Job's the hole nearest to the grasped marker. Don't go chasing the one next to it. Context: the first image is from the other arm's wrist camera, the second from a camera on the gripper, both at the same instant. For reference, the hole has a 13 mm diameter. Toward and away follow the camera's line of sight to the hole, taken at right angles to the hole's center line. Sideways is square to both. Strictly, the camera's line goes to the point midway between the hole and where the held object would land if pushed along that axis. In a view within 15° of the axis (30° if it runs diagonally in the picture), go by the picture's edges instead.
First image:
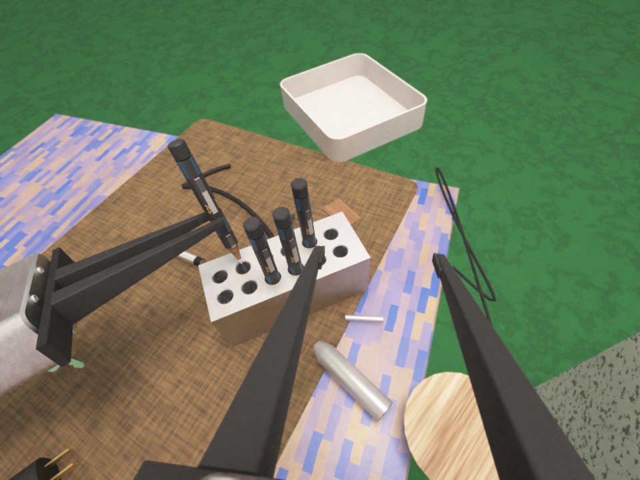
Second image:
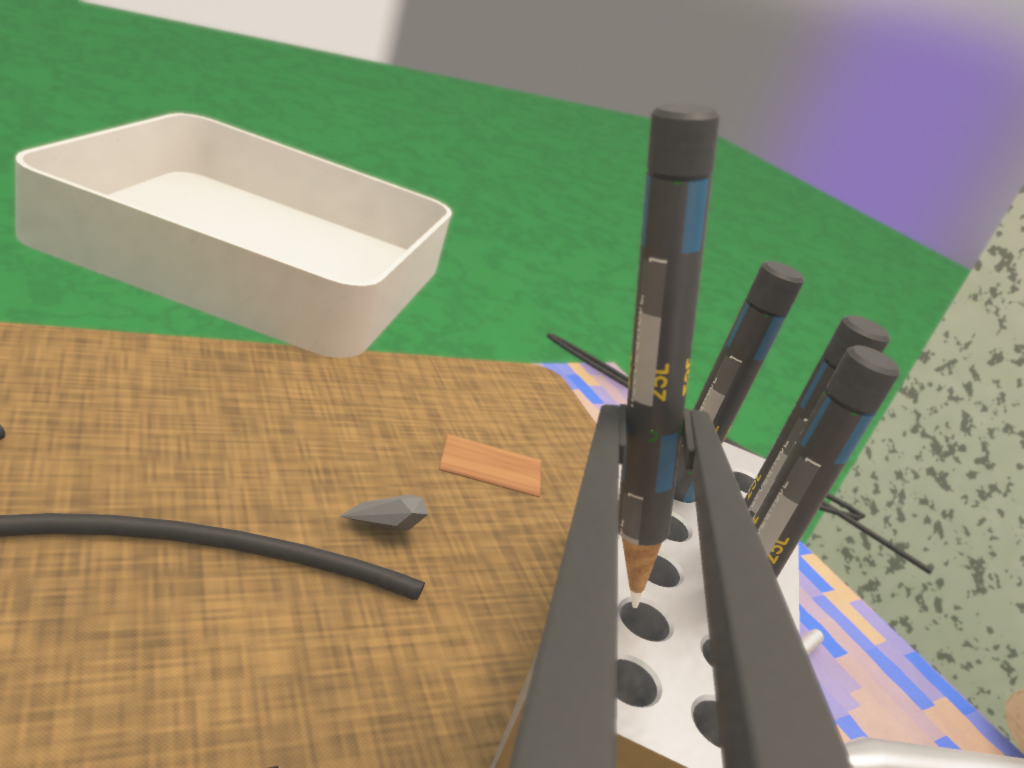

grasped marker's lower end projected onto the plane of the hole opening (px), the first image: (242, 264)
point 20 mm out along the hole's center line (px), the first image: (236, 255)
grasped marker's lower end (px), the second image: (634, 606)
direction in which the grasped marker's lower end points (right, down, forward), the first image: [0.23, 0.74, 0.63]
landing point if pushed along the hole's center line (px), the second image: (632, 611)
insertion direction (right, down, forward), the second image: [-0.29, 0.84, 0.47]
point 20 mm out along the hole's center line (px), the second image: (676, 558)
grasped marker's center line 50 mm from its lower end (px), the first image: (218, 220)
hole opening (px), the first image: (243, 267)

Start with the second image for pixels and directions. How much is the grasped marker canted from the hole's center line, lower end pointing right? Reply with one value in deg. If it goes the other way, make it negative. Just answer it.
+15

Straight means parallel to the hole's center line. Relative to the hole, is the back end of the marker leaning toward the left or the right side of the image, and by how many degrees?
Toward the left side, 15 degrees
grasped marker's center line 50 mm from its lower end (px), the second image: (652, 432)
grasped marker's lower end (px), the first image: (241, 263)
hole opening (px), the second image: (646, 618)
